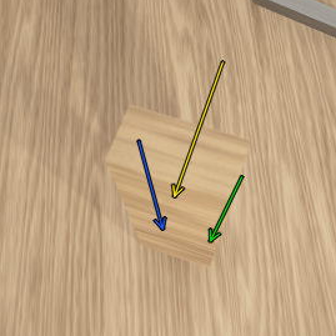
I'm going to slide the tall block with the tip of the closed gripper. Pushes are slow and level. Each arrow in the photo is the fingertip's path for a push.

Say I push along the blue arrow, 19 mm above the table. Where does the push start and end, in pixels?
From (138, 141) to (162, 228)

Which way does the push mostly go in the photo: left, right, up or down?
down

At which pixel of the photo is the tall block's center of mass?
(180, 208)

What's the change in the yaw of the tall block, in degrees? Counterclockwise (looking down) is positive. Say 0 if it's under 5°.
28
